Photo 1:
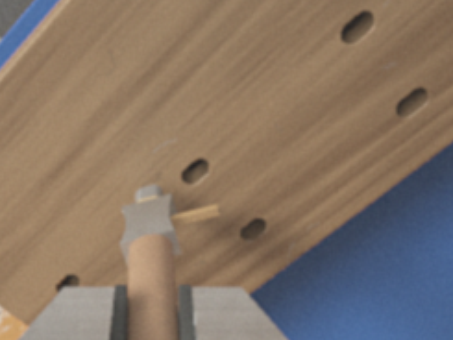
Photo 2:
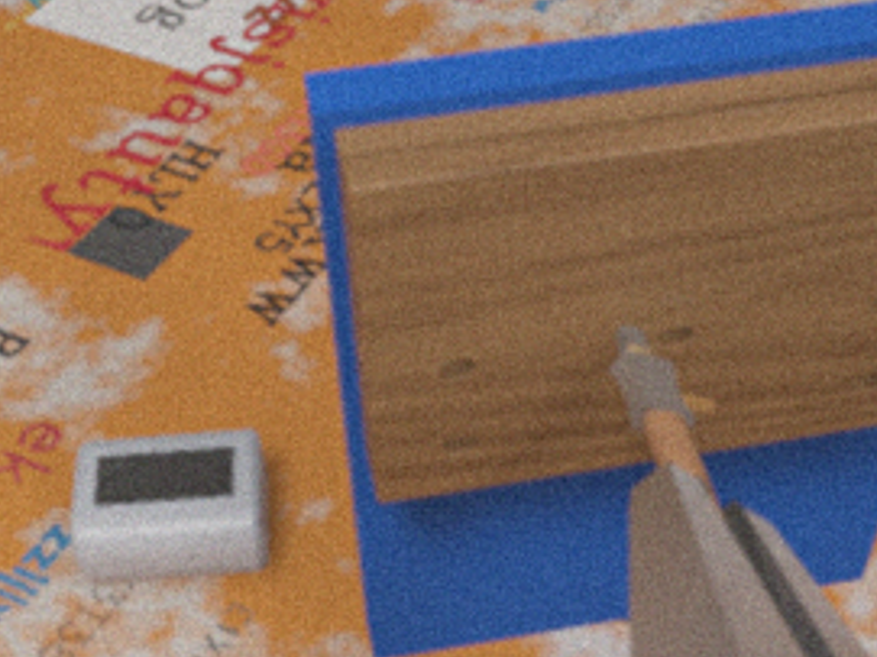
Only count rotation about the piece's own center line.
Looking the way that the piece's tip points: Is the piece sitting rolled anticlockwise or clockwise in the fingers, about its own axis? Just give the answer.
Anticlockwise
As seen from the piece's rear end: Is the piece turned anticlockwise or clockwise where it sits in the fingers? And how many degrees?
16° anticlockwise
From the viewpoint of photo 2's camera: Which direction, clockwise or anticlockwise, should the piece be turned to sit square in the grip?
Clockwise
